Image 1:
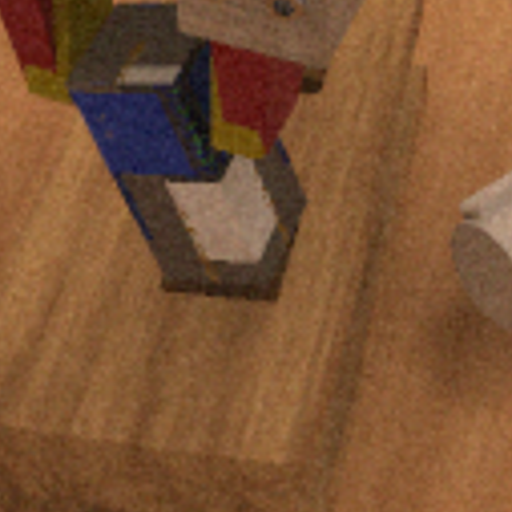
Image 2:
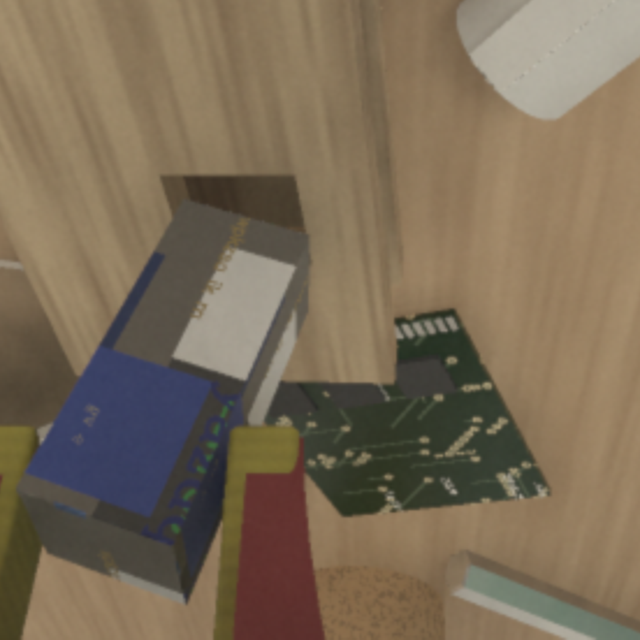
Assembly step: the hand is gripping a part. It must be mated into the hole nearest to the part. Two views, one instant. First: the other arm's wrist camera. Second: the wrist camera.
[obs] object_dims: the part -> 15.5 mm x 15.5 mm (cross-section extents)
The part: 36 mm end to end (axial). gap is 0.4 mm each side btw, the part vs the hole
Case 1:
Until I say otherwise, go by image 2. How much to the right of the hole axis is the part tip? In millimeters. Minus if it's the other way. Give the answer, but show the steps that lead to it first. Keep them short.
Leading end at [248, 256], hole at [238, 221]
Gap along the axis ≈ 4.2 mm
Pushed straight in, it lands at [254, 229]
Its miss has a component of 17.8 px to the right
Scale that way ≈ 8.15 px/mm
Offset = 17.8 / 8.15 = 2.2 mm
So: +2.2
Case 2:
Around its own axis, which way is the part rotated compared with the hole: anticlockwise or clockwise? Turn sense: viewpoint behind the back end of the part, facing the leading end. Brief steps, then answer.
Across its leading end, its midline runs from [189, 238] to [309, 273]
Matched to the hole, that would run from [190, 244] to [309, 268]
So it's rolled about 9° clockwise
So: Clockwise
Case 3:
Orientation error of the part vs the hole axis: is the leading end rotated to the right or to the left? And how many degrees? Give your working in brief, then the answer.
Leading end at [248, 256]
30 mm back along its center line: [132, 493]
If it were straight, that would be at [193, 499]
The difference has a component of 61.8 px to the left
At about 10.34 px/mm, that's 61.8 / 10.34 = 6.0 mm
Its back end leans asin(6.0 / 30) = 12° that way, so its leading end points to the right
So: Right, 12°
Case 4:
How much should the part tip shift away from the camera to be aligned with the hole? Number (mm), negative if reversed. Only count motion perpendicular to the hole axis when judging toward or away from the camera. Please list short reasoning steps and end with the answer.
Image 2: leading end at [248, 256], hole at [238, 221]
Image 1: leading end at [237, 241], hole at [230, 253]
Let g be the gap along the axis, d the offset away from image 2's camera, and s the offset to the right in image 2
s ≈ 2.2 mm
In image 2 it looks 3.7 mm out along the axis: 0.77 g + 0.64 d - 0.01 s = 3.7
In image 1 it looks 1.5 mm out along the axis: 0.71 g - 0.55 d - 0.44 s = 1.5
Solving: g = 4.1 mm, d = 0.8 mm
So: -0.8
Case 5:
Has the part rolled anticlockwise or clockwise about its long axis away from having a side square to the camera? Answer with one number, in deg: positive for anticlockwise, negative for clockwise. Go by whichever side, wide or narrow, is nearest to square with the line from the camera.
+17
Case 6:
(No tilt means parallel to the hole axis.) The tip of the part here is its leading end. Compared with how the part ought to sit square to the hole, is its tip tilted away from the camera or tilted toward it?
Toward it
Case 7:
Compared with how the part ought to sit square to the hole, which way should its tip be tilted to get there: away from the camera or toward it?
Away from the camera
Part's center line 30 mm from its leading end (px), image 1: [158, 75]
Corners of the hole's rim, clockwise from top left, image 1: [188, 207], [301, 217], [276, 302], [157, 290]
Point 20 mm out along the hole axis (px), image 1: [213, 146]
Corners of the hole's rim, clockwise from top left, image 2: [158, 174], [295, 174], [312, 265], [187, 263]
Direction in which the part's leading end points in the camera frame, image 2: [0.30, -0.66, 0.69]
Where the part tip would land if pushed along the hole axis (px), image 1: [241, 262]
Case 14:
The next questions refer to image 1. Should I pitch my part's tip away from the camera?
Yes.
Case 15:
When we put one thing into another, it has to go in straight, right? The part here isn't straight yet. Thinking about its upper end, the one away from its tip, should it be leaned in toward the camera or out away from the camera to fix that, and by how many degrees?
In toward the camera, 3 degrees.
